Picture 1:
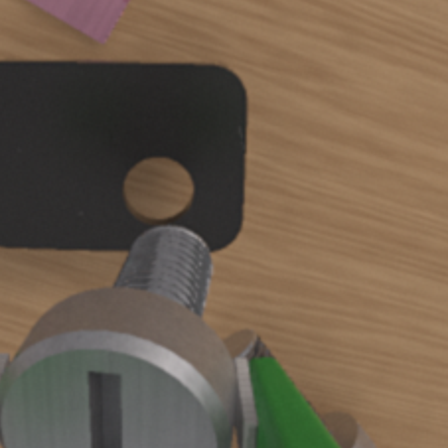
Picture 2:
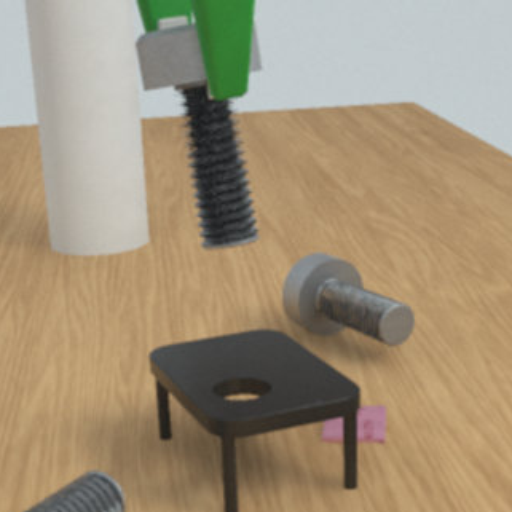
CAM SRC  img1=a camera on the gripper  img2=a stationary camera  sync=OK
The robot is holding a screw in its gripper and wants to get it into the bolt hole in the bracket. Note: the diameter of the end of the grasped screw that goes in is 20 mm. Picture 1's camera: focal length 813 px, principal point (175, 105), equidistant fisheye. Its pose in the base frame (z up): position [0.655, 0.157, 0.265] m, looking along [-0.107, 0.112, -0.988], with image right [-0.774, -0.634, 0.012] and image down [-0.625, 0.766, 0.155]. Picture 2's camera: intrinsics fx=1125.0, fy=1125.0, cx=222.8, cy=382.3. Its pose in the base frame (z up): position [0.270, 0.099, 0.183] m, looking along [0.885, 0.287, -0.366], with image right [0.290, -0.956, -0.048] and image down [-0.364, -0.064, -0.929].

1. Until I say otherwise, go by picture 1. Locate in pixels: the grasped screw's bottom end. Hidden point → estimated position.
(170, 263)
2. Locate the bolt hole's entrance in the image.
(158, 191)
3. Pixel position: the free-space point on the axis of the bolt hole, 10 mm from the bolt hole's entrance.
(157, 201)
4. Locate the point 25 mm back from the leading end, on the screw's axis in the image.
(153, 313)
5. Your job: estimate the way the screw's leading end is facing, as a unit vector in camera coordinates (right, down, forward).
[0.14, -0.22, 0.97]
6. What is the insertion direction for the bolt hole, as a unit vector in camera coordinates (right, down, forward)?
[-0.01, -0.15, 0.99]
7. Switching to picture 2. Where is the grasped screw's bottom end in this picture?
(230, 243)
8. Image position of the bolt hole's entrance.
(241, 388)
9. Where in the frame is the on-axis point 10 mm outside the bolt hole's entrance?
(240, 361)
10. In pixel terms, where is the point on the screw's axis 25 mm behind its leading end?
(217, 167)
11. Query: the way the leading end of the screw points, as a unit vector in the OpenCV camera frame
[0.17, 0.95, 0.26]
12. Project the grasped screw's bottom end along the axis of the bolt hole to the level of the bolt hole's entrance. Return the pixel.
(237, 393)
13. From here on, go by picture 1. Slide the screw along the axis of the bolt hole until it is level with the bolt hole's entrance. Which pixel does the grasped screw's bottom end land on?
(169, 201)
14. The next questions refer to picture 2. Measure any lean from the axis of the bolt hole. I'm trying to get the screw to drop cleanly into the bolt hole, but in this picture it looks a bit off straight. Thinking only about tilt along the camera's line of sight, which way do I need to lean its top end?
Toward the camera
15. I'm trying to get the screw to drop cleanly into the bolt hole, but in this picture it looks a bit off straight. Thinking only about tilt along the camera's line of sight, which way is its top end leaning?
Away from the camera
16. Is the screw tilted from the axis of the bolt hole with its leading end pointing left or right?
right
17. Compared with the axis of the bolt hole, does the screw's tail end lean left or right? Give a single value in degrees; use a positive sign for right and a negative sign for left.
-7.0
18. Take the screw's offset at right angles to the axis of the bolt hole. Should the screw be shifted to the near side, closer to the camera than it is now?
No
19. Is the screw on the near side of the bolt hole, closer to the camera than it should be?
Yes
